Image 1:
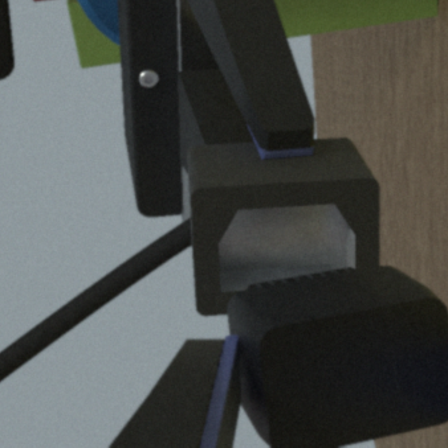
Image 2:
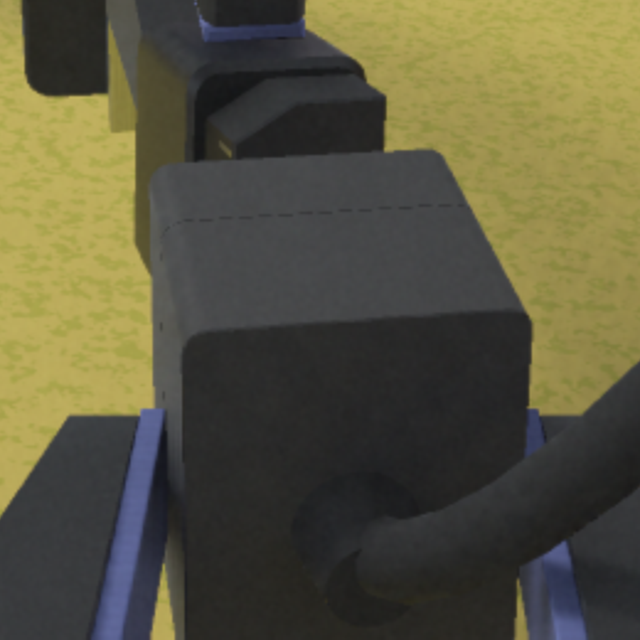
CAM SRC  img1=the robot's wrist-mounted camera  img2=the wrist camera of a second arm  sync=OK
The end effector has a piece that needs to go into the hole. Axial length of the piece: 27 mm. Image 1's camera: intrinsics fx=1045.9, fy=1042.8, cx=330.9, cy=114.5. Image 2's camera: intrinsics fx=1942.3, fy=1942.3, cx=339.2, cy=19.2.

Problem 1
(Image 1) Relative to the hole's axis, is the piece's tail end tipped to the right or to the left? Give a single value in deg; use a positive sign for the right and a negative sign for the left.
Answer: 10
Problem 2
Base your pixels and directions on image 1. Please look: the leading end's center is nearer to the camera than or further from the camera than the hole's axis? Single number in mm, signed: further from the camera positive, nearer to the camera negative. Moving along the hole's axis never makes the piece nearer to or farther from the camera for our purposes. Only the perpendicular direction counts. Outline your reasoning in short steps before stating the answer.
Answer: Image 1: leading end at (305, 321), hole at (287, 247)
Image 2: leading end at (307, 225), hole at (298, 338)
Let g be the gap along the axis, d the offset away from image 1's camera, and s the offset to the right in image 1
s ≈ -0.6 mm
In image 1 it looks 10.8 mm out along the axis: 0.38 g + 0.92 d = 10.8
In image 2 it looks 8.8 mm out along the axis: 0.52 g - 0.42 d - 0.75 s = 8.8
Solving: g = 19.2 mm, d = 3.8 mm
Answer: 3.8
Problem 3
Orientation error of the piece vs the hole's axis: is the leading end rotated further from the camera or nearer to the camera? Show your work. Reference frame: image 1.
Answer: Leading end at (305, 321)
20 mm back along its center line: (345, 360)
If it were straight, that would be at (326, 391)
The difference has a component of 20.9 px nearer to the camera
At about 7.14 px/mm, that's 20.9 / 7.14 = 2.9 mm
Its tail end leans asin(2.9 / 20) = 8° that way, so its leading end points further from the camera
Answer: further
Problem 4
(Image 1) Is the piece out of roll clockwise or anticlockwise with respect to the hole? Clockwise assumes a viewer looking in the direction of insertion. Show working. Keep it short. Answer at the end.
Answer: Across its leading end, its midline runs from (231, 335) to (376, 307)
Matched to the hole, that would run from (230, 330) to (377, 312)
So it's rolled about 3° anticlockwise
Answer: anticlockwise
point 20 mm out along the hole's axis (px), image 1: (303, 299)
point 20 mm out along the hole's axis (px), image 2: (262, 220)
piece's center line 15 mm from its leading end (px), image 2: (252, 174)
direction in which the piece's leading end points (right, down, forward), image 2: [0.35, 0.21, -0.91]
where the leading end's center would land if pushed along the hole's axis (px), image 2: (347, 338)
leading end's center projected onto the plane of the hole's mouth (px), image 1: (290, 269)
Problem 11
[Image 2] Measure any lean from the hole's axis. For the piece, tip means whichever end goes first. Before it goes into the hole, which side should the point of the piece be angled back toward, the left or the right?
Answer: It should be angled back toward the left.
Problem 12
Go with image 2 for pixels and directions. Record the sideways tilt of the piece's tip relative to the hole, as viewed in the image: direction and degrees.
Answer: Right, 12°
